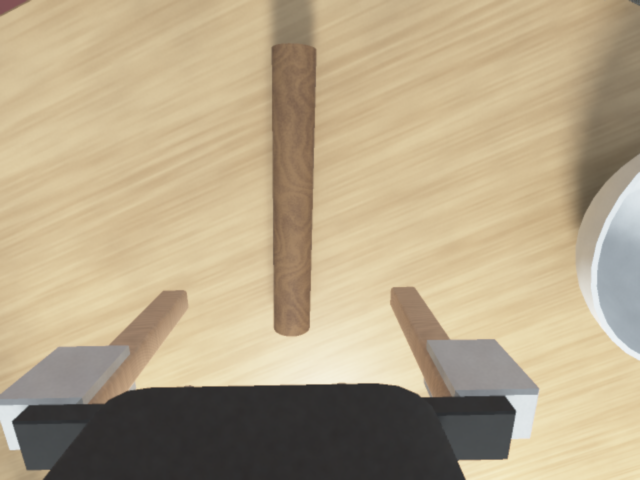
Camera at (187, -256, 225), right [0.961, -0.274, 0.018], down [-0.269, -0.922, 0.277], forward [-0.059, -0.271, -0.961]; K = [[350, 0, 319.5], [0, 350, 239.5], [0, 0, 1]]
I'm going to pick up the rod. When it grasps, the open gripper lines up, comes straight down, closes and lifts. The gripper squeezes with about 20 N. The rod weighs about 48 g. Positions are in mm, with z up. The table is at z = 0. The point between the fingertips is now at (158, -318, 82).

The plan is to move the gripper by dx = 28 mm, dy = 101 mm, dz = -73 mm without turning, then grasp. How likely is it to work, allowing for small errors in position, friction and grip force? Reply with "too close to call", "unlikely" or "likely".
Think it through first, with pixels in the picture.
Open fingertips: (212, 69) and (371, 68)
Their height above the table: 10 mm
Way in: clear.
The fingers overlap it by 15 mm from their tips.
Width at the pads: 24 mm
Once gripped, the pads press on it head-on.
Weight: about 48 g
Center of mass: (292, 203), 75 mm horizontally from the middle of where it's gripped
The pads can hold that.
Answer: likely

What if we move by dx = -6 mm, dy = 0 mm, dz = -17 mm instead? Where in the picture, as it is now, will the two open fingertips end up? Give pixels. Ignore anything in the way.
(190, 286) and (371, 283)

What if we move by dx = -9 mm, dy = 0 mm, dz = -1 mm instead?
(171, 302) and (369, 299)

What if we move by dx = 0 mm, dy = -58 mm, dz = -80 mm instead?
(258, 320) and (383, 318)

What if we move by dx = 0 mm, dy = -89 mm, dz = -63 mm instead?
(269, 372) and (399, 370)
